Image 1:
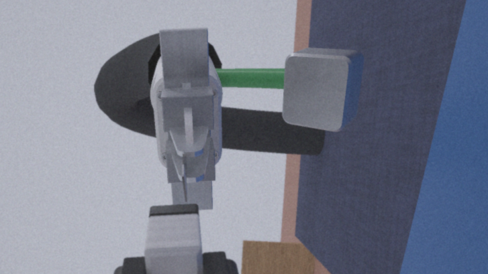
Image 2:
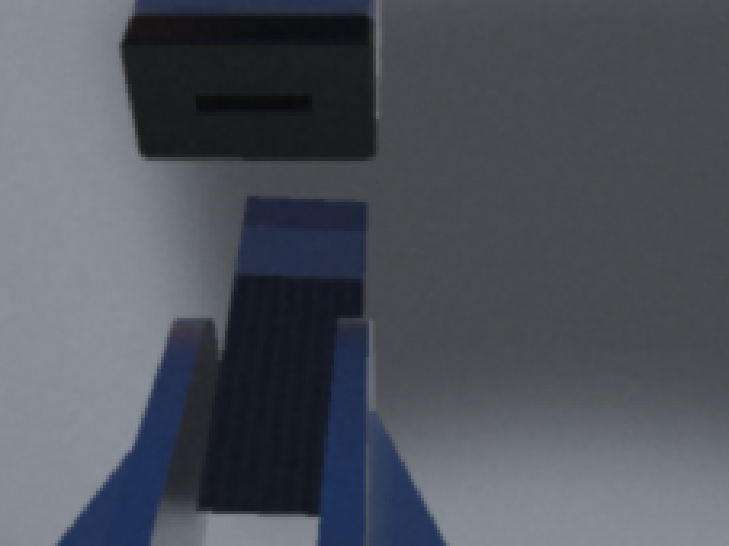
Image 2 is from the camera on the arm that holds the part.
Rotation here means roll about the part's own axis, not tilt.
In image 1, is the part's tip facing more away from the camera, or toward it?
toward

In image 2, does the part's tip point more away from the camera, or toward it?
away

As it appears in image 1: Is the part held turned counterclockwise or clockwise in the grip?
counterclockwise

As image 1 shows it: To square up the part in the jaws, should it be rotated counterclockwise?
no
